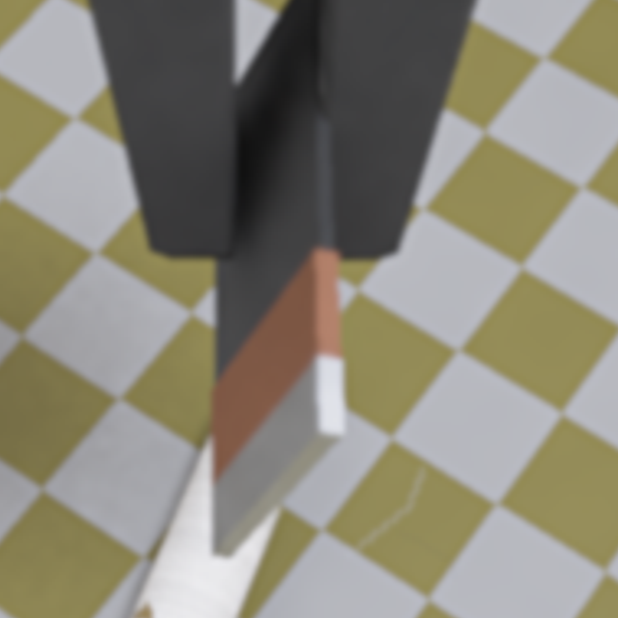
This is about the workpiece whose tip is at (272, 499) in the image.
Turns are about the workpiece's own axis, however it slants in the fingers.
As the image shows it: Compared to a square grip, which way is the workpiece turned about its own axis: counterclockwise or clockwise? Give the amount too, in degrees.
18.5° clockwise

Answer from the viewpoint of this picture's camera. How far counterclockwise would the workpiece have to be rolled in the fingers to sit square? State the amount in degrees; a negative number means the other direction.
18.5
